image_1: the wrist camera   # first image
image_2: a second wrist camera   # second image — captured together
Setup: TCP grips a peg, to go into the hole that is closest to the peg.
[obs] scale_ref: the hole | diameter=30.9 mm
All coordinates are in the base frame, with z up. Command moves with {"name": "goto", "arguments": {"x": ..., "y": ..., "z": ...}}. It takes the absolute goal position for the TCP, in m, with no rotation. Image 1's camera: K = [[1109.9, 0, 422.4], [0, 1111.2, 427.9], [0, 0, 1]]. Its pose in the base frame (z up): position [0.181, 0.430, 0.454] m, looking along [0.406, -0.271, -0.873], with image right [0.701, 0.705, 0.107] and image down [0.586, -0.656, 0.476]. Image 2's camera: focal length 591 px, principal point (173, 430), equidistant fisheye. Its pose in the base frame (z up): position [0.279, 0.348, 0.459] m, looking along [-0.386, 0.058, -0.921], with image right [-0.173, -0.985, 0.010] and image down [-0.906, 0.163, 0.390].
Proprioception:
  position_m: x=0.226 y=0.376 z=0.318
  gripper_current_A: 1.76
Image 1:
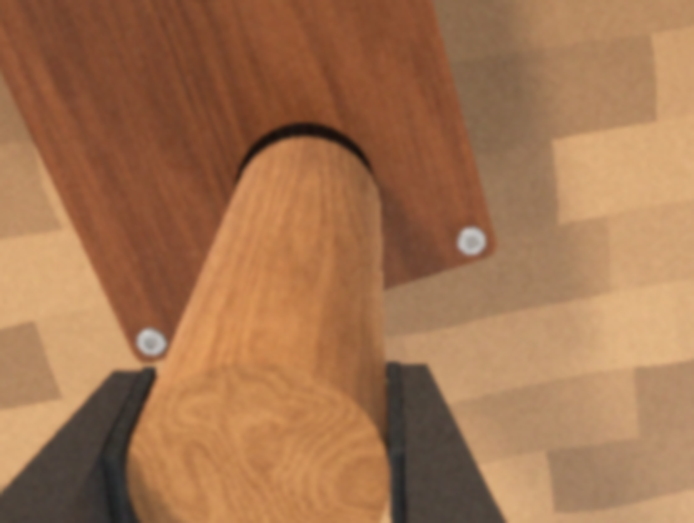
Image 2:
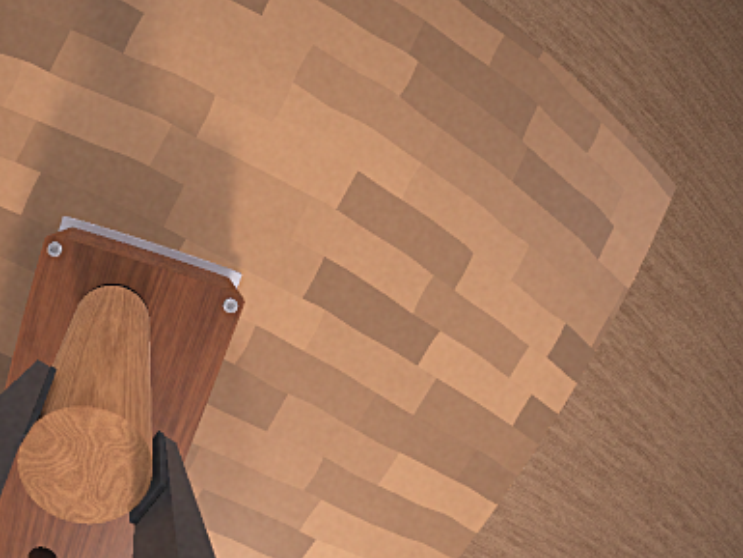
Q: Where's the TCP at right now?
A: x=0.226 y=0.376 z=0.318
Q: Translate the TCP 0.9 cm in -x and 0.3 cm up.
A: {"name": "goto", "arguments": {"x": 0.217, "y": 0.376, "z": 0.321}}
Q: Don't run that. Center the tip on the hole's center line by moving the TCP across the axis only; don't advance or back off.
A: {"name": "goto", "arguments": {"x": 0.225, "y": 0.377, "z": 0.318}}
